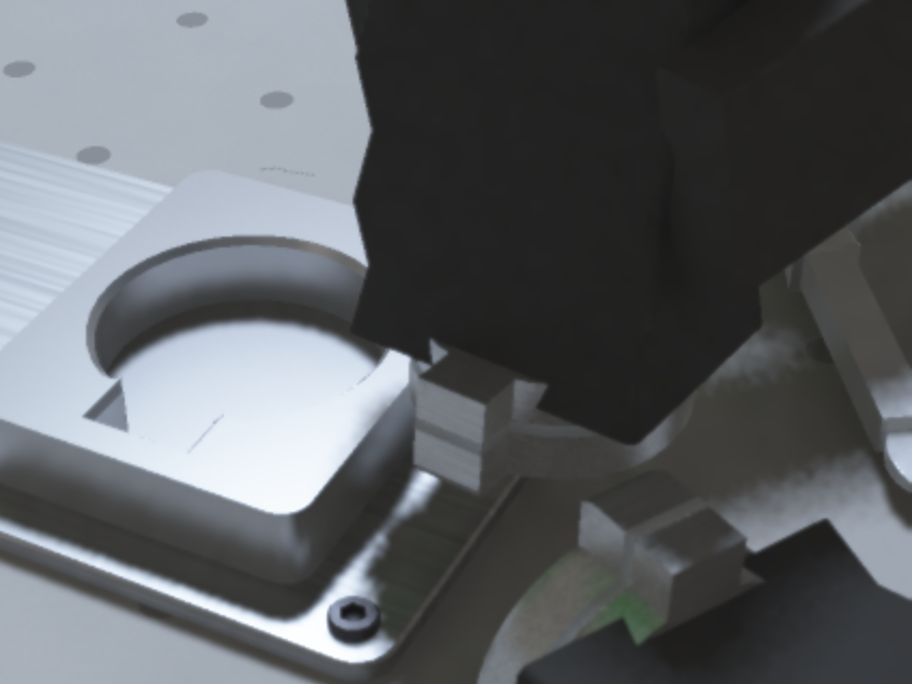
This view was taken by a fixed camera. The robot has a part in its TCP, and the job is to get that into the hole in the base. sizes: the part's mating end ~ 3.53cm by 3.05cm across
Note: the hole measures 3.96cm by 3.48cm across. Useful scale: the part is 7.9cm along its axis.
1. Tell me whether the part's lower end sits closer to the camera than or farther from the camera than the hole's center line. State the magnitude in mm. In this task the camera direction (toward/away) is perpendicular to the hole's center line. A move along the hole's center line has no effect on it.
Closer, 16.9 mm
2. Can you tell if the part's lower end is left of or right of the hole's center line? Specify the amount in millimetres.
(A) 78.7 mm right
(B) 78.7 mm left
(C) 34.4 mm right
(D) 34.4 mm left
C
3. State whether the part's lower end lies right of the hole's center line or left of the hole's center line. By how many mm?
Right, 34.4 mm
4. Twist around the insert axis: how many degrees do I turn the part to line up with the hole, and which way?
8°, counterclockwise
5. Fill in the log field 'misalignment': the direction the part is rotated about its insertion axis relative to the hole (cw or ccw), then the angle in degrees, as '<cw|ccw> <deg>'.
cw 8
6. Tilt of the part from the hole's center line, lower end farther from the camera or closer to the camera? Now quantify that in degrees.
Closer, 3°
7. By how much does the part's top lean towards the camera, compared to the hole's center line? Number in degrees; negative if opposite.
-3
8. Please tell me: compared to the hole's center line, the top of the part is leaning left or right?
Right
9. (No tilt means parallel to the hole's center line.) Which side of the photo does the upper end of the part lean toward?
The right.
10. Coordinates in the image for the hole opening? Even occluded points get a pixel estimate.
(241, 322)
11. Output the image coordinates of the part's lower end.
(548, 397)
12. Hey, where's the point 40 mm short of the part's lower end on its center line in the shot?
(581, 55)
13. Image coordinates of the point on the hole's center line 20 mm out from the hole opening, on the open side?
(231, 175)
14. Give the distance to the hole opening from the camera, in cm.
22.8 cm
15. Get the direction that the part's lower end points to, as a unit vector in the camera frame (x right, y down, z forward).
[0.03, 0.78, 0.63]
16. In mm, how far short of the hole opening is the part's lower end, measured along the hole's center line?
1.7 mm
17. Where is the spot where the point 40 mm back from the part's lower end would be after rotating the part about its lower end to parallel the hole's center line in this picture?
(569, 65)
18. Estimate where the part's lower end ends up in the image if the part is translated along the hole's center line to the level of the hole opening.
(548, 410)
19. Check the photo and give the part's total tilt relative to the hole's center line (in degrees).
4°
